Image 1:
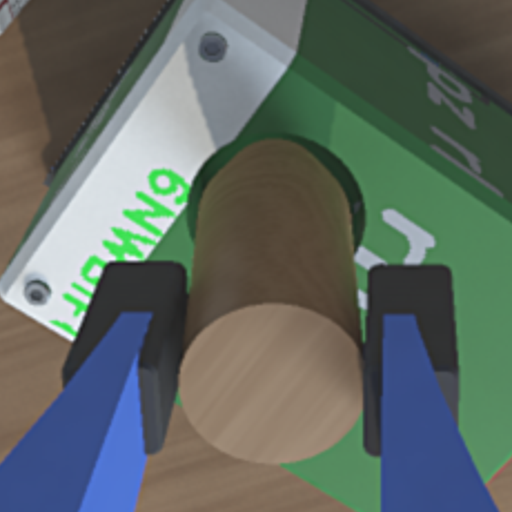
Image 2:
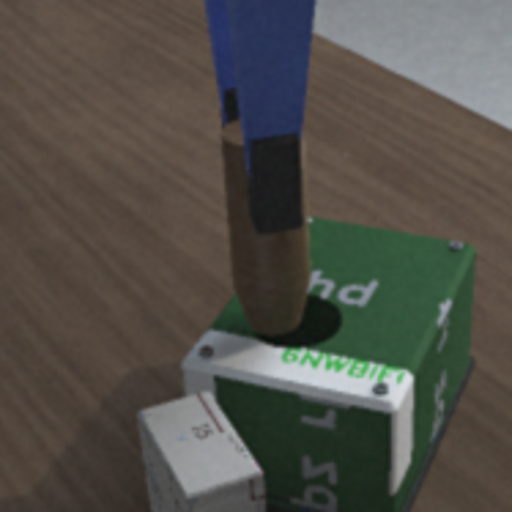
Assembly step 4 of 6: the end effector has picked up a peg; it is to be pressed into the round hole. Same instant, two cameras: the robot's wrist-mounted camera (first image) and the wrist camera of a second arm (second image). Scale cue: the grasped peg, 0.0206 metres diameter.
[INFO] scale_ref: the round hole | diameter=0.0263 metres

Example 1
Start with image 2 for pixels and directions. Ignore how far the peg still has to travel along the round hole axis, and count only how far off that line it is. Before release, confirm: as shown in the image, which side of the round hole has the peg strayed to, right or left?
Left
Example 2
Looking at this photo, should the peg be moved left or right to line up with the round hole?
It should be moved right.
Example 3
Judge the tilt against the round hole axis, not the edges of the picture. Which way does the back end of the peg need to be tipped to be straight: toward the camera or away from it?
The back end needs to be tipped toward the camera.
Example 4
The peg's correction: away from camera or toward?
Away from the camera.
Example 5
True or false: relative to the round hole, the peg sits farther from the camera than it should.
False
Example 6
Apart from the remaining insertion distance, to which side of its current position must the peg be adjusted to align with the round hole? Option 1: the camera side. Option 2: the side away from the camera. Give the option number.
2
